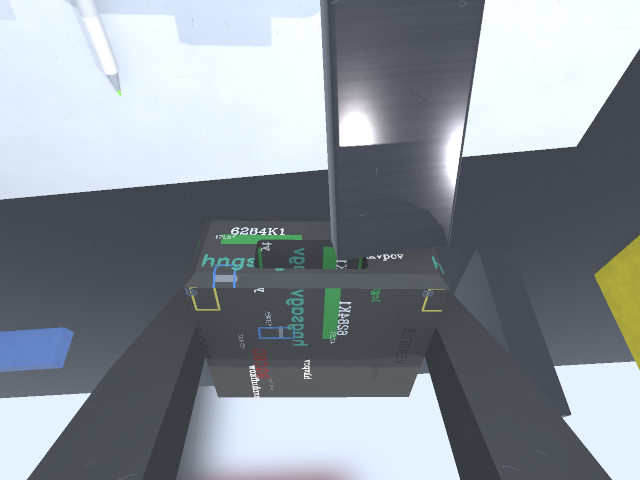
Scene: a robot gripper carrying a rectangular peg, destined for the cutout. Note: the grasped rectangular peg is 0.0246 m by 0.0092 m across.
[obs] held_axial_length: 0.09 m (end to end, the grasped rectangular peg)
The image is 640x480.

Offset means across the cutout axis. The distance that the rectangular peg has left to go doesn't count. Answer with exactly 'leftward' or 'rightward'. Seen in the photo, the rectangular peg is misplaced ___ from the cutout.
rightward

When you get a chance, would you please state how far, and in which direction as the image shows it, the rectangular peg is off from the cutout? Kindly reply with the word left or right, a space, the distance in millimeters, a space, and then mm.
right 17 mm

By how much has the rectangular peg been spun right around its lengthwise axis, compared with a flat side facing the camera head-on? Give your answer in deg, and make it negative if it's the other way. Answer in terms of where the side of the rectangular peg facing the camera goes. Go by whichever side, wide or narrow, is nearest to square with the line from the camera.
19

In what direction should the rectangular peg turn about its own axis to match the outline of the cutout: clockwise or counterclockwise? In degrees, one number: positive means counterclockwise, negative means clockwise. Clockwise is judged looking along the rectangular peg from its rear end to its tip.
-8

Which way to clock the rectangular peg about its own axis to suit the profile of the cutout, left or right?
Left

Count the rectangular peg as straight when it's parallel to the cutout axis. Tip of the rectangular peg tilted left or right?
Right

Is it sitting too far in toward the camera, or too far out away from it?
Too far out away from it

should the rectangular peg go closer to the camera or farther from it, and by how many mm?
closer to the camera, 3 mm

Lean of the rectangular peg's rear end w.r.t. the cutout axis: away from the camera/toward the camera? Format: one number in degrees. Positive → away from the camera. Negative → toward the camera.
8

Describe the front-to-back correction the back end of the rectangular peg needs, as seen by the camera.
Leaning toward the camera

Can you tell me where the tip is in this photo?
[388, 241]

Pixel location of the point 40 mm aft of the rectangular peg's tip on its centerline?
[398, 38]

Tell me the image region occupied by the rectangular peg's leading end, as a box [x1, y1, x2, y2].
[330, 225, 450, 260]

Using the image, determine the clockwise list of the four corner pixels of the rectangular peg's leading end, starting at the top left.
[330, 238], [433, 225], [450, 245], [338, 260]

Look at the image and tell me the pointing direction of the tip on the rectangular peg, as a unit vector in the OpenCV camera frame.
[0.06, 0.85, 0.53]

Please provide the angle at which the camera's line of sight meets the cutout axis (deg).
47°

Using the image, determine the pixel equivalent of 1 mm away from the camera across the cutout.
3.1

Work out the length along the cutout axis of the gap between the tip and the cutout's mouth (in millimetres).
3 mm

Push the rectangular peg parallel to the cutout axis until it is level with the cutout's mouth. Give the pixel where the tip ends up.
[386, 252]
